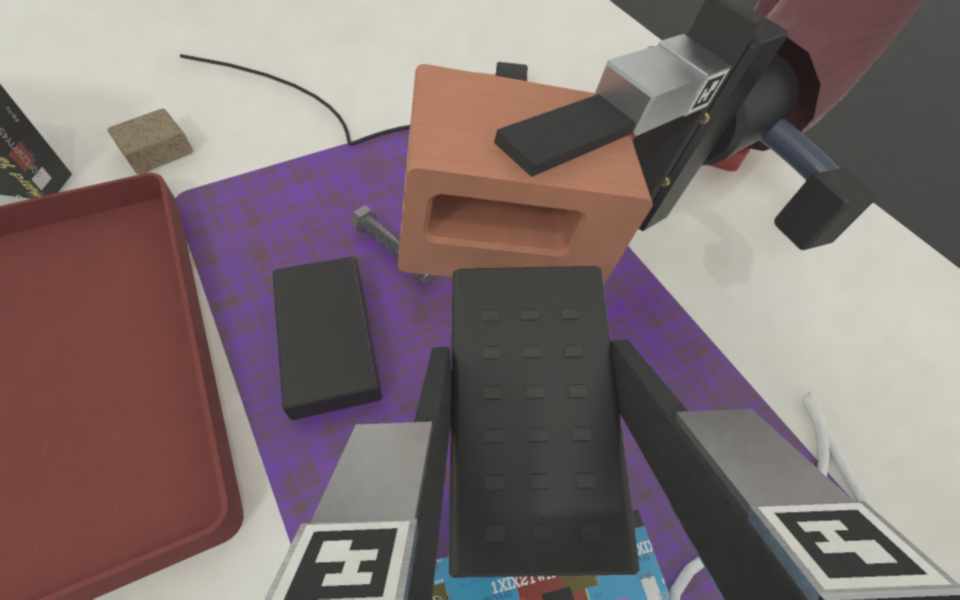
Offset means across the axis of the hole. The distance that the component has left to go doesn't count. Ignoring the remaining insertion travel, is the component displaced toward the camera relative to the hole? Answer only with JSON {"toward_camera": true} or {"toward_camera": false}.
{"toward_camera": false}
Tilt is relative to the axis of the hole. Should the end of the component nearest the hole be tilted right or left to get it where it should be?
left
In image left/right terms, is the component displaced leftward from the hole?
No
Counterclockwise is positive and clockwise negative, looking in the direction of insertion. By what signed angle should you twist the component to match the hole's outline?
-12°
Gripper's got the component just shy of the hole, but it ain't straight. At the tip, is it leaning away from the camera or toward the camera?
Toward
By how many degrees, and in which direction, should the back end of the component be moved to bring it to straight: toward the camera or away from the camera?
10°, toward the camera
